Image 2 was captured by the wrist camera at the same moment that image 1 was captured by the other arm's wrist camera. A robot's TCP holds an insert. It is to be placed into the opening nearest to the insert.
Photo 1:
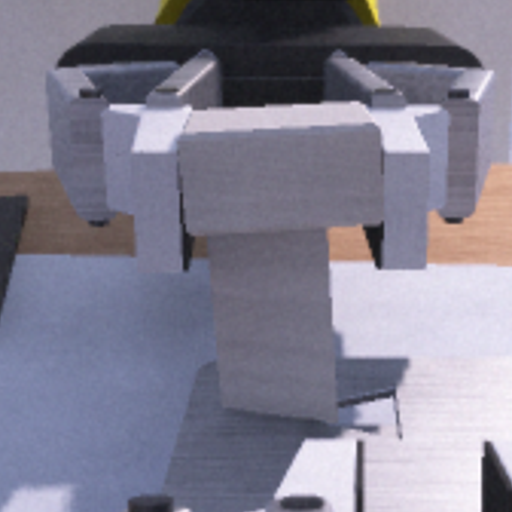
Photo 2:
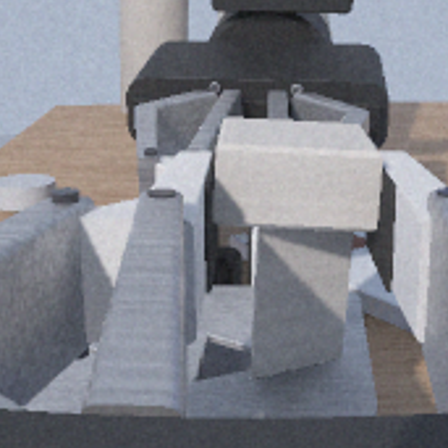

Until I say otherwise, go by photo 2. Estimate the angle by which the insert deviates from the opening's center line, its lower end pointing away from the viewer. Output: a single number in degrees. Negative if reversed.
+1
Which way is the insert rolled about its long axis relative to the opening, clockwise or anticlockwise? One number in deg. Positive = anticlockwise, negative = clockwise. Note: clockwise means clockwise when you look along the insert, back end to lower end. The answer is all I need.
+3
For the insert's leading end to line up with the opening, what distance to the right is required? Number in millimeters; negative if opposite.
-10.7
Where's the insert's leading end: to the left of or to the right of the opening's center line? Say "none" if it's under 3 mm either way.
Right
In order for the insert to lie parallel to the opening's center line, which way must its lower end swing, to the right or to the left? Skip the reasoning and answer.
Right
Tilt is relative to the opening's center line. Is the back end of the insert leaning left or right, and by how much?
Right, 3°
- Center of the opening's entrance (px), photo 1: (357, 412)
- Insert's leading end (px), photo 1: (297, 404)
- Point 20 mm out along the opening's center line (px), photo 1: (358, 304)
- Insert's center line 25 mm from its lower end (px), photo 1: (288, 268)
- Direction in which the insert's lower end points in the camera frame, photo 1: [0.04, 0.93, 0.36]
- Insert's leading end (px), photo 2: (281, 357)
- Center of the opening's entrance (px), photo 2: (233, 357)
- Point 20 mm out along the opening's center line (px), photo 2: (232, 273)
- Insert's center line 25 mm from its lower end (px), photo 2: (288, 252)
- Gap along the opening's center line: 0.8 mm
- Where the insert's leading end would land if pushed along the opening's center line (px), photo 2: (281, 361)
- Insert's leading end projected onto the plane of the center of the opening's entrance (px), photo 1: (297, 408)
